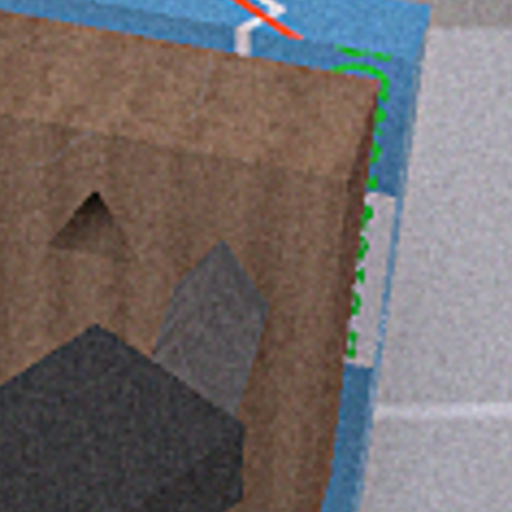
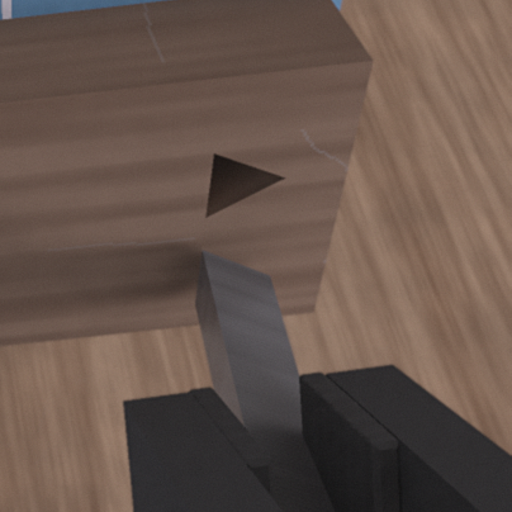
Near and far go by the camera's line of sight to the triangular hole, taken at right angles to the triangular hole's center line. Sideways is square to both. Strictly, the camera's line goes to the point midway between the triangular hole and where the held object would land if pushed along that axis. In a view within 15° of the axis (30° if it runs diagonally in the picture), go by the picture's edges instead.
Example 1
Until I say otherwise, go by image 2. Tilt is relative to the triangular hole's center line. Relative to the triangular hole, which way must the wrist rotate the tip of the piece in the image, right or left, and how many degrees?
Left, 6 degrees
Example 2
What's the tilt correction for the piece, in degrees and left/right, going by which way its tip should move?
6° left
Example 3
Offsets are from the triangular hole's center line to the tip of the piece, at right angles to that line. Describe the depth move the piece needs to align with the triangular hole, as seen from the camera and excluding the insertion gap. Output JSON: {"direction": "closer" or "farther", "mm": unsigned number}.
{"direction": "closer", "mm": 11.8}
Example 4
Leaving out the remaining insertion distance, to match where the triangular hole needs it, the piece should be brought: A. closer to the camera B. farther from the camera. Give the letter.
A
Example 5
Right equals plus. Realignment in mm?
5.3 mm
